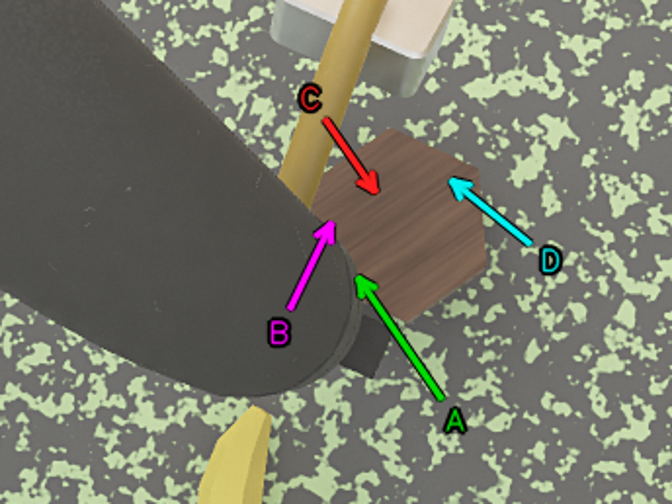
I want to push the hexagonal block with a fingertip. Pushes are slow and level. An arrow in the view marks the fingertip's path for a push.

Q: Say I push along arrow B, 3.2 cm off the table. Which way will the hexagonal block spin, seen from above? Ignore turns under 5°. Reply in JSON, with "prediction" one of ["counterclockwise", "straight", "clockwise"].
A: {"prediction": "clockwise"}
